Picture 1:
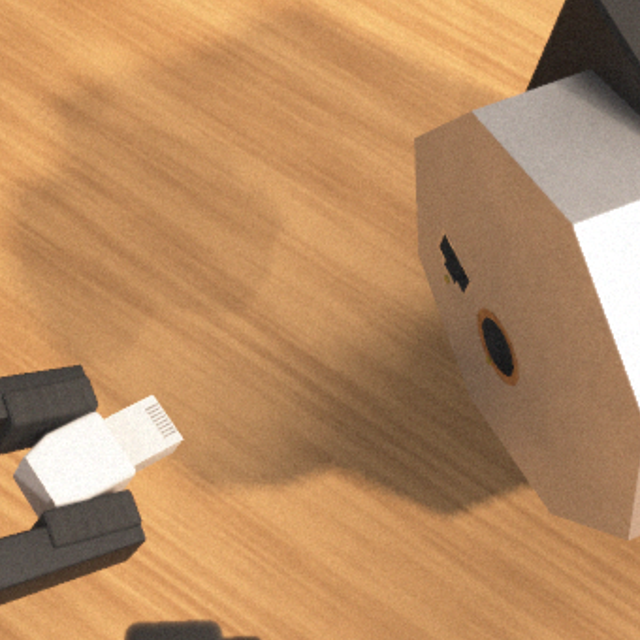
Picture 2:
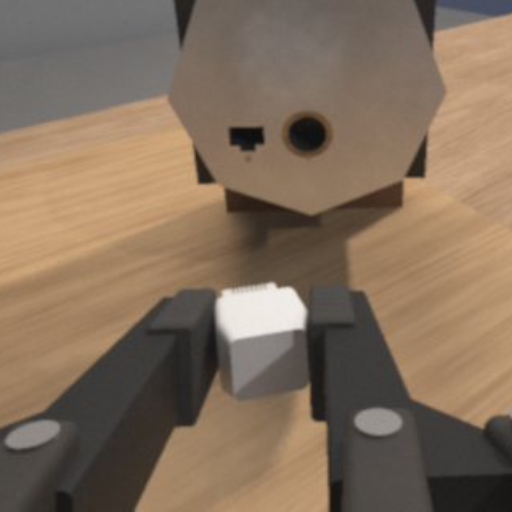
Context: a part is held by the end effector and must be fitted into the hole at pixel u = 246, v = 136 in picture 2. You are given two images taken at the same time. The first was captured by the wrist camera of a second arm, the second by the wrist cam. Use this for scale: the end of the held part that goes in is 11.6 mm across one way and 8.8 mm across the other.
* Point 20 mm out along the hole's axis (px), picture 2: (239, 163)
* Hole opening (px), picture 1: (454, 263)
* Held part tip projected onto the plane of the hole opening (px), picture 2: (271, 158)
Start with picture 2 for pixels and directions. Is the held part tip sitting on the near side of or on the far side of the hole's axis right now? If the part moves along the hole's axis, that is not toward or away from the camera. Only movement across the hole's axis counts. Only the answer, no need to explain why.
Far side
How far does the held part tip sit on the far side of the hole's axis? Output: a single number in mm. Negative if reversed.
7
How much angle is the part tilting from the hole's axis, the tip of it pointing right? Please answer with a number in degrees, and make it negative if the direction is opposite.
-6.9
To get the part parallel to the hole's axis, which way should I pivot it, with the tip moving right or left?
Right
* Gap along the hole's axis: 71 mm
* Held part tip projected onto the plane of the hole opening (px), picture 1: (463, 310)
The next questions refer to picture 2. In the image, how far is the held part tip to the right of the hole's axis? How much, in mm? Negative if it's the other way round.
10
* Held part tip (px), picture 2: (249, 301)
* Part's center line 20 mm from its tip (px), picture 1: (89, 462)
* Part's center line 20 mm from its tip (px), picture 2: (260, 333)
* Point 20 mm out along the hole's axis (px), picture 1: (370, 294)
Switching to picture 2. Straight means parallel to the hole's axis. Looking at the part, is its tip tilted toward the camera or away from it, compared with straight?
away
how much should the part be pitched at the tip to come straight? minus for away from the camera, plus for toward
+26.1°
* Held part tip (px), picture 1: (163, 423)
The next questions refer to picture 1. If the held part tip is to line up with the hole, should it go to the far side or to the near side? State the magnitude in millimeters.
6 mm to the near side
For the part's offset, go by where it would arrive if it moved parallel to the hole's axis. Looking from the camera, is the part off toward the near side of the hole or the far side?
Far side
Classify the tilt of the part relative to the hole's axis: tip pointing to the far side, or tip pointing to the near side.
Far side
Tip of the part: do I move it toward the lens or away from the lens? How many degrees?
Toward the lens, 26.3°
